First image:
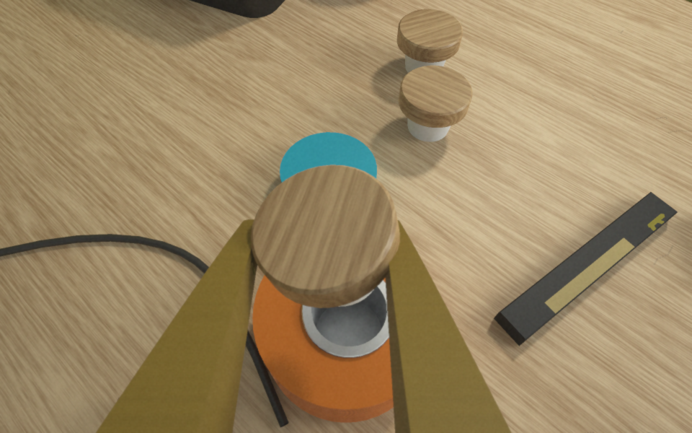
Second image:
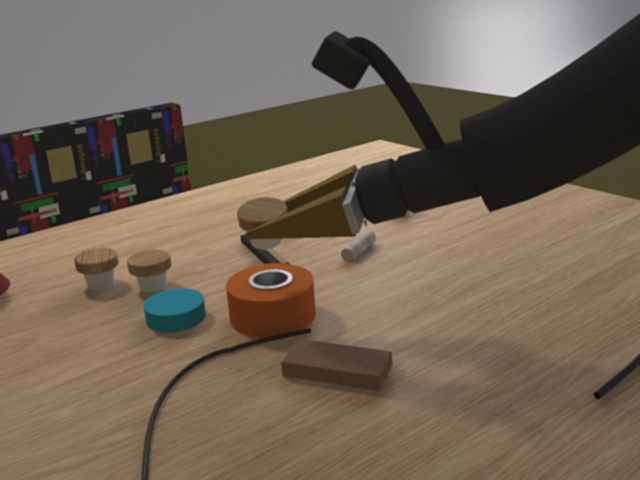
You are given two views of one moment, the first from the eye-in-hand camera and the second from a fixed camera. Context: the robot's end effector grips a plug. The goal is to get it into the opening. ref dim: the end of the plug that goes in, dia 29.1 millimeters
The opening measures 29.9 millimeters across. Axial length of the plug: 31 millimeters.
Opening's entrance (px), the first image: x=349, y=308
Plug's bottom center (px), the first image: x=343, y=269
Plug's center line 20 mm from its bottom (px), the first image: x=329, y=241
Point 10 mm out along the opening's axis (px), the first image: x=349, y=299
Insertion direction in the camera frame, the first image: [0.00, 0.53, 0.85]
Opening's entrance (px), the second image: x=270, y=278
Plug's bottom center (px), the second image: x=266, y=240
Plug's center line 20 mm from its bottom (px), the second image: x=263, y=220
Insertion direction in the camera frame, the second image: [0.06, 0.93, 0.37]
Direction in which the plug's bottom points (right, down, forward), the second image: [0.08, 0.84, 0.54]
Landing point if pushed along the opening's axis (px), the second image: x=270, y=279
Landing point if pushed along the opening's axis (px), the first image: x=343, y=308
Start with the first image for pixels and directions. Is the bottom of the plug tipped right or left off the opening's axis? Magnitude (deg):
11° right
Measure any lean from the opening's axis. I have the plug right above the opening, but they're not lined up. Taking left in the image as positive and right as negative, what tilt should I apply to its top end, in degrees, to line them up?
-11°
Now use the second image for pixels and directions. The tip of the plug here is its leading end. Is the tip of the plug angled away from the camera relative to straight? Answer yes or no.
yes
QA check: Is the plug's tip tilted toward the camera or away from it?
The tip is tilted 11° away from the camera.
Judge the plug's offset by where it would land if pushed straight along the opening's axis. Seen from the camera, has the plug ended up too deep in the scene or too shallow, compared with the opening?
Too shallow
